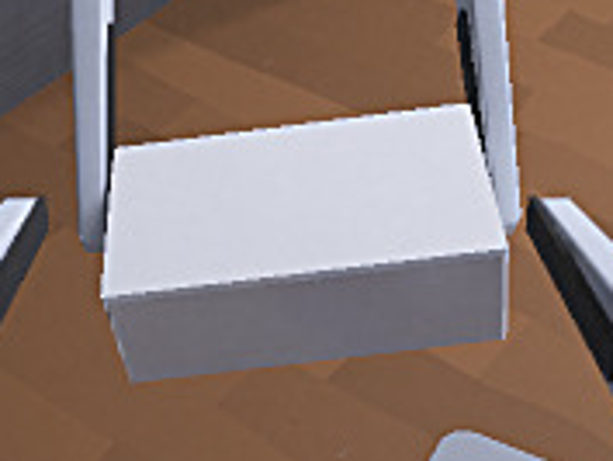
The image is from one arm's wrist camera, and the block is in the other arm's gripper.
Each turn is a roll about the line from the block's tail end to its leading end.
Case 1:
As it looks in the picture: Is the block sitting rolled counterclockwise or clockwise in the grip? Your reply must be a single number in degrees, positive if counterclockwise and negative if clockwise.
6
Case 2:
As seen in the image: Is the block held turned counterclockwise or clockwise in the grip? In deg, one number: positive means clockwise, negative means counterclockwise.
-6
